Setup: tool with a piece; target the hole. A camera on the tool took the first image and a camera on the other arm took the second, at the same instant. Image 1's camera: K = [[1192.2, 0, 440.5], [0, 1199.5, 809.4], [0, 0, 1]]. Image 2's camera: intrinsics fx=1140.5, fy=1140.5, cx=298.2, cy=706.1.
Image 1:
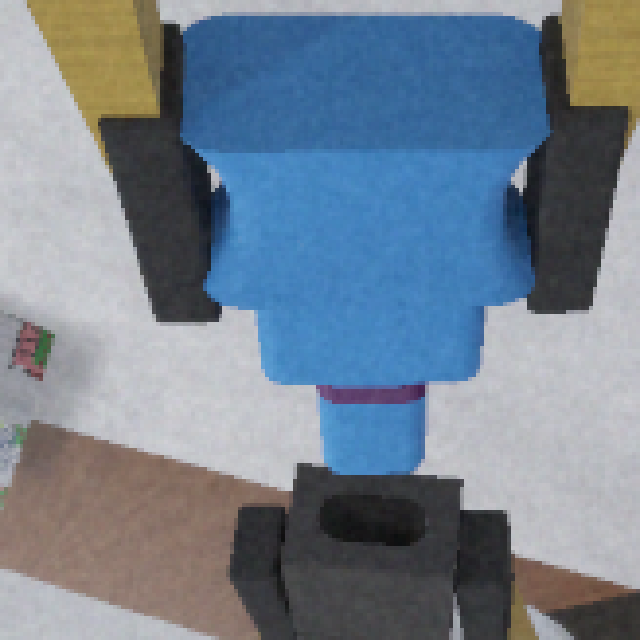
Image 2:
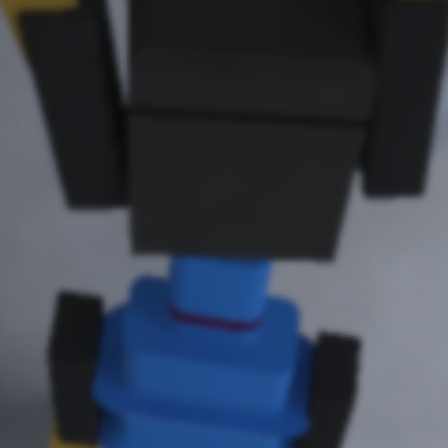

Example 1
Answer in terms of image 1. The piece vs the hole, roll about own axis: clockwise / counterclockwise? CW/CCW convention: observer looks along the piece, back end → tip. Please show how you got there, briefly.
Across its tip, its midline runs from (326, 458) to (422, 456)
Matched to the hole, that would run from (326, 452) to (422, 462)
So it's rolled about 8° counterclockwise
So: Counterclockwise
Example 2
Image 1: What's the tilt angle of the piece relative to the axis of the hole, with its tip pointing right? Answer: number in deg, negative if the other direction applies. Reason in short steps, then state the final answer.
Tip at (374, 457)
30 mm back along its center line: (369, 258)
If it were straight, that would be at (365, 280)
The difference has a component of 5.2 px right
At about 9.87 px/mm, that's 5.2 / 9.87 = 0.5 mm
Its back end leans asin(0.5 / 30) = 1° that way, so its tip points left
So: -1
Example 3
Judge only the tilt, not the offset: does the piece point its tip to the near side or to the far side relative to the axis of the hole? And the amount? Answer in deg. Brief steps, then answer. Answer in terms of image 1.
Tip at (374, 457)
30 mm back along its center line: (369, 258)
If it were straight, that would be at (365, 280)
The difference has a component of 23.4 px to the far side
At about 8.04 px/mm, that's 23.4 / 8.04 = 2.9 mm
Its back end leans asin(2.9 / 30) = 6° that way, so its tip points to the near side
So: 6° to the near side
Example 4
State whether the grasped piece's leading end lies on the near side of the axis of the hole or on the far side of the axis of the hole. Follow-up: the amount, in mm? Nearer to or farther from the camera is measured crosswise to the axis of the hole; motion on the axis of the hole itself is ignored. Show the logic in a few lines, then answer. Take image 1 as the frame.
Image 1: tip at (374, 457), hole at (373, 519)
Image 2: tip at (222, 243), hole at (230, 203)
Let g be the gap along the axis, d the offset away from image 1's camera, and s the offset to the right in image 1
s ≈ 0.5 mm
In image 1 it looks 7.4 mm out along the axis: 0.53 g + 0.85 d = 7.4
In image 2 it looks 4.6 mm out along the axis: 0.65 g - 0.76 d - 0.03 s = 4.6
Solving: g = 10.0 mm, d = 2.5 mm
So: 2.5 mm to the far side
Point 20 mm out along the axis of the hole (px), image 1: (368, 425)
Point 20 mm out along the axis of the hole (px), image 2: (219, 313)
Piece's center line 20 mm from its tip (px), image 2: (212, 328)
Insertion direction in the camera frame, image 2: [0.13, -0.29, -0.95]
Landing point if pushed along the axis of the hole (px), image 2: (228, 184)
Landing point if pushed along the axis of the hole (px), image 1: (376, 502)
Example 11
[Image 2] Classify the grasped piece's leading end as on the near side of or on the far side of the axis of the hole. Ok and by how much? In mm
2.6 mm to the far side
